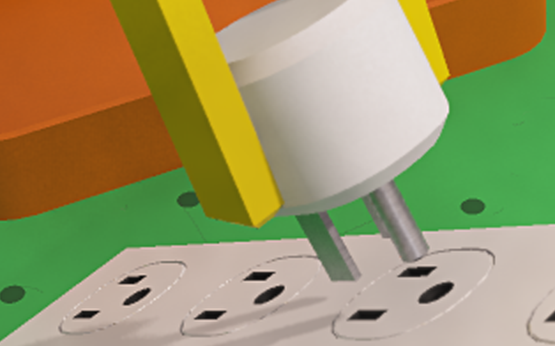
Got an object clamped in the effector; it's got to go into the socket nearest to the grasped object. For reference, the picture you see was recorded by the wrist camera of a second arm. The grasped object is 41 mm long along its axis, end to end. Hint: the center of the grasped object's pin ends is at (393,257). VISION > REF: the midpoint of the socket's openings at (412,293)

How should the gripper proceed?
It's lined up and straight, so push it straight in.
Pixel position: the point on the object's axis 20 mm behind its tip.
(335,148)
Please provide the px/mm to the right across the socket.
6.2
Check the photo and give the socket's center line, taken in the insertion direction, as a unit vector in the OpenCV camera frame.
[0.41, 0.81, 0.41]
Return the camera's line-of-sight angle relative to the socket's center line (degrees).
70
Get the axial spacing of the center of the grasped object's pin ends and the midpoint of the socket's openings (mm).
6.9
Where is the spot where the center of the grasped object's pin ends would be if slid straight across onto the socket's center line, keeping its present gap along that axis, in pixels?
(393,257)
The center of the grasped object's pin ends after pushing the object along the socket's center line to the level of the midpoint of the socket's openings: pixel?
(412,293)
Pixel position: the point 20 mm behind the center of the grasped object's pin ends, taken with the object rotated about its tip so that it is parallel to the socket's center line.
(335,148)
